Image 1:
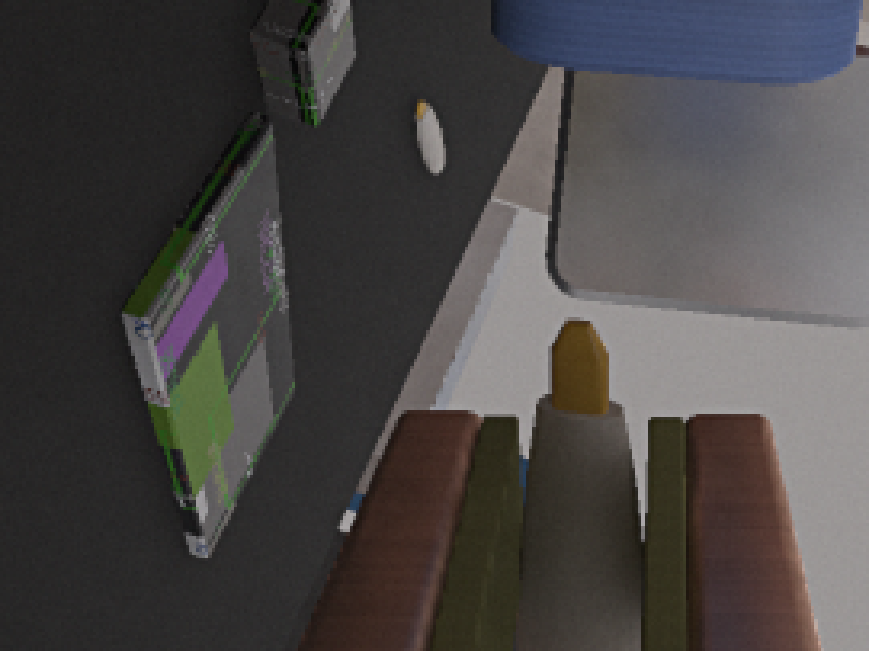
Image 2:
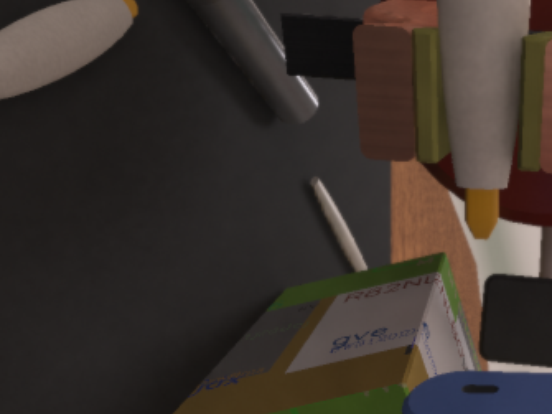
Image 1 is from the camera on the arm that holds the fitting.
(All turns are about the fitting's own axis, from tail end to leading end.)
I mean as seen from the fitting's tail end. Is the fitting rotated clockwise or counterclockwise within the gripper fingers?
Counterclockwise

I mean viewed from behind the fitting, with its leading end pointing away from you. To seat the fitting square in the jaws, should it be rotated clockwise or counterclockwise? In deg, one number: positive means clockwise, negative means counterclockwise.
12
